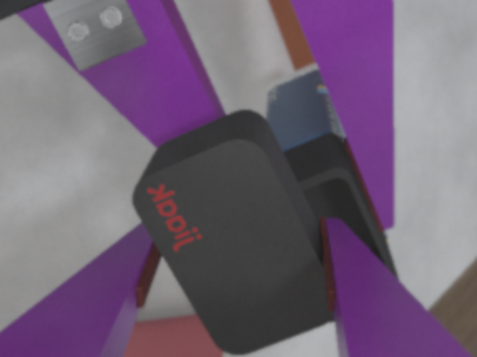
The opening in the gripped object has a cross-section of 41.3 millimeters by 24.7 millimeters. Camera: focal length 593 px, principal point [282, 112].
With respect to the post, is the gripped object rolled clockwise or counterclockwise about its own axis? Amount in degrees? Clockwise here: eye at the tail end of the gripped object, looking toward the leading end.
0 degrees

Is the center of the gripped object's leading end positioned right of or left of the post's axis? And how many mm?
Left, 20 mm

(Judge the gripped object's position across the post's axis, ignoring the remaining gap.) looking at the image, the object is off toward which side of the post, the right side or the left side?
the left side

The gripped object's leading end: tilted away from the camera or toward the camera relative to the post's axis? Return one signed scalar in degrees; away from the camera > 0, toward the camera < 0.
+1

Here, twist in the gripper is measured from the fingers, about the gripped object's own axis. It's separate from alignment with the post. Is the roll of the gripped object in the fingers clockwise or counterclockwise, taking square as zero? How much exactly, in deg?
Counterclockwise, 26 degrees

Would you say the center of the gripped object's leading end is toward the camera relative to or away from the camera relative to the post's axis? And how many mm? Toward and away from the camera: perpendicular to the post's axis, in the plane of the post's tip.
Toward, 16 mm

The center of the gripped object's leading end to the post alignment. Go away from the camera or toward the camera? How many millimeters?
Away, 16 mm
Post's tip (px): [332, 249]
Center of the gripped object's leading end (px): [244, 210]
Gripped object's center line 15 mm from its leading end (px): [239, 245]
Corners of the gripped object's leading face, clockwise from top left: [143, 151], [257, 100], [339, 266], [232, 308]
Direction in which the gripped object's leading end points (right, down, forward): [0.00, -0.31, 0.95]
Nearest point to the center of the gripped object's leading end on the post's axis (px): [335, 268]
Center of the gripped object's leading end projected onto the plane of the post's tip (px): [246, 193]
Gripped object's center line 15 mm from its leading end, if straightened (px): [239, 246]
